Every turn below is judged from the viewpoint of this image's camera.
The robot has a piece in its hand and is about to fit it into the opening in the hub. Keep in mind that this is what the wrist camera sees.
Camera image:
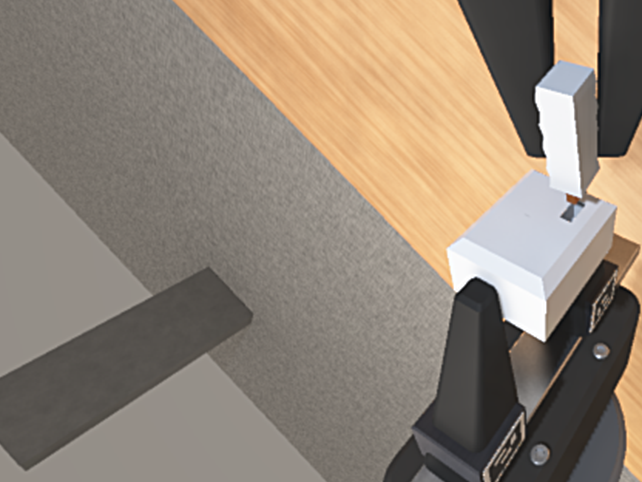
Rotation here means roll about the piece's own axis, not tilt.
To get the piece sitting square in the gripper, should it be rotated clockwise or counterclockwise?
Counterclockwise
